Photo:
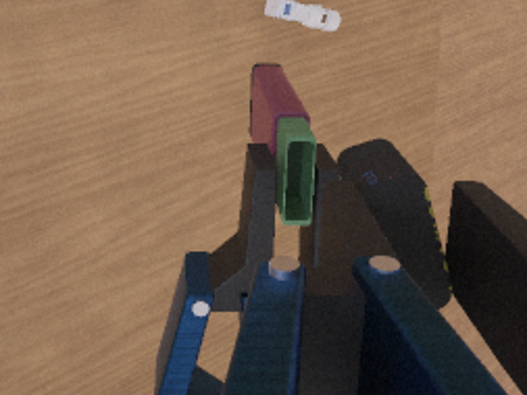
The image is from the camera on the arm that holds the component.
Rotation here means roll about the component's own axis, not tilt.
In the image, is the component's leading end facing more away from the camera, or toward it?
away
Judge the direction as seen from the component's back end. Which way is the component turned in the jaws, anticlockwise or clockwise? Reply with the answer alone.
anticlockwise
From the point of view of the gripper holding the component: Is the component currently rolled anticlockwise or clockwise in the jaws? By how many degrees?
anticlockwise, 19°
